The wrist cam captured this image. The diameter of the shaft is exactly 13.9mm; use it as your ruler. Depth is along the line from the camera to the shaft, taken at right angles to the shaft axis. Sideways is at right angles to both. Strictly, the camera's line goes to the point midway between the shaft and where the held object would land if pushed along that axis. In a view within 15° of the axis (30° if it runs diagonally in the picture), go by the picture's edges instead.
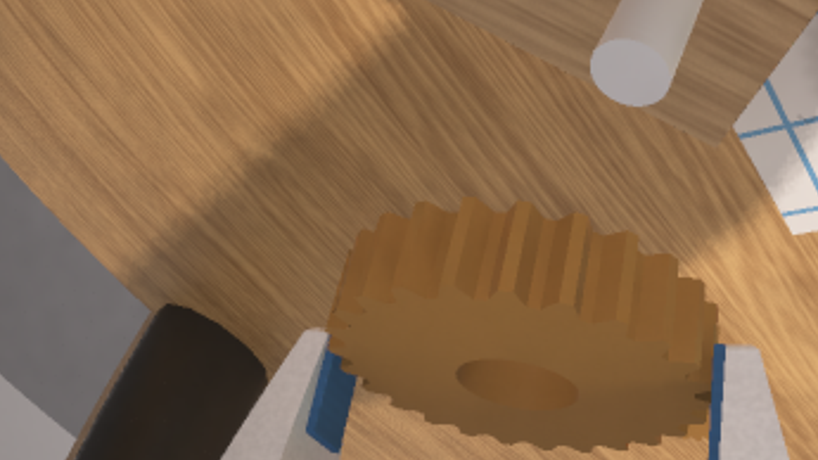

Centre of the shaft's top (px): x=629, y=73
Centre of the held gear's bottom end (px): x=530, y=309
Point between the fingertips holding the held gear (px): x=521, y=350
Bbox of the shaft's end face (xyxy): [590, 39, 670, 106]
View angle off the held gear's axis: 63°
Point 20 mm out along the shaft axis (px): x=594, y=154
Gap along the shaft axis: 48.9 mm
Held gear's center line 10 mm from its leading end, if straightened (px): x=504, y=375
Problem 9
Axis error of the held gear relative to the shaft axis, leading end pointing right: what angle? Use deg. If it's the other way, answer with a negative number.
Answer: -10
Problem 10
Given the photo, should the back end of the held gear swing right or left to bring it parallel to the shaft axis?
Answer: Left
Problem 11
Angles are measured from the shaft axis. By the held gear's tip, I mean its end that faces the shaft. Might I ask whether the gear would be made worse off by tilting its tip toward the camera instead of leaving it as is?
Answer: Yes
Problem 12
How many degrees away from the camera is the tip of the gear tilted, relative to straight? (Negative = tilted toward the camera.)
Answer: -5°
